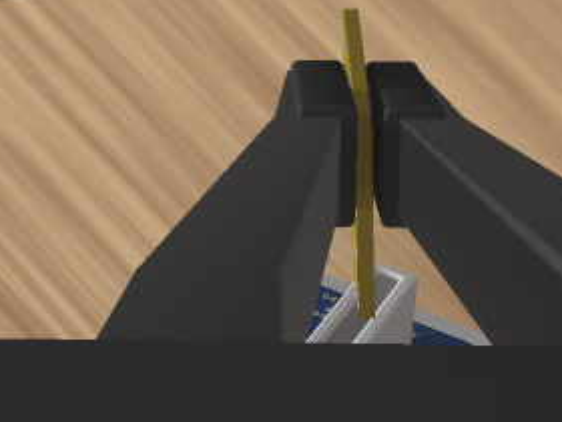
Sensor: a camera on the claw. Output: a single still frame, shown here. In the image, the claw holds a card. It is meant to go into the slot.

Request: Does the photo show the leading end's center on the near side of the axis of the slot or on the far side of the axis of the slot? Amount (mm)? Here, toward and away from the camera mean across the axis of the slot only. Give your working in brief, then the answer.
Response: Leading end at x=360, y=256, slot at x=352, y=322
Gap along the axis ≈ 10.9 mm
Pushed straight in, it lands at x=354, y=321
Its miss has a component of 0.6 px to the far side
Scale that way ≈ 4.71 px/mm
Offset = 0.6 / 4.71 = 0.1 mm
=> 0.1 mm to the far side

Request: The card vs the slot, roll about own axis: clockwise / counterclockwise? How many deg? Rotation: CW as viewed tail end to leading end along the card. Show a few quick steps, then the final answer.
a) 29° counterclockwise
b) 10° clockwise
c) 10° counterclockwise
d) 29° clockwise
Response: Across its leading end, its midline runs from x=352, y=256 to x=368, y=256
Matched to the slot, that would run from x=353, y=254 to x=367, y=258
So it's rolled about 29° counterclockwise
=> a

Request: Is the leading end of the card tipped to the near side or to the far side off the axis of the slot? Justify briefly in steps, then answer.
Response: If it were straight, the card would be seen about 54° from end-on
It's seen about 49° from end-on
Its tail end leans 54 - 49 = 5° to the near side, so its leading end points to the far side
=> Far side

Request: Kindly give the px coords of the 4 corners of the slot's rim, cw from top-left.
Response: x=378, y=270, x=399, y=277, x=321, y=380, x=299, y=371

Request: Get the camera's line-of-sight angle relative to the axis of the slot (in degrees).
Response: 51

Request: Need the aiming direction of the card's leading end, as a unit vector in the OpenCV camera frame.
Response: [0.05, 0.90, 0.43]

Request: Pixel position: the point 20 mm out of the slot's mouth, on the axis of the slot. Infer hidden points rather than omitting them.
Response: x=362, y=199

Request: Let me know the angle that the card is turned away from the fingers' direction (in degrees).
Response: 70

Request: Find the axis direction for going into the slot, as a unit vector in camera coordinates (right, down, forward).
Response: [-0.04, 0.93, 0.37]

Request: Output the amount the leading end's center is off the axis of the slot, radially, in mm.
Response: 0.4
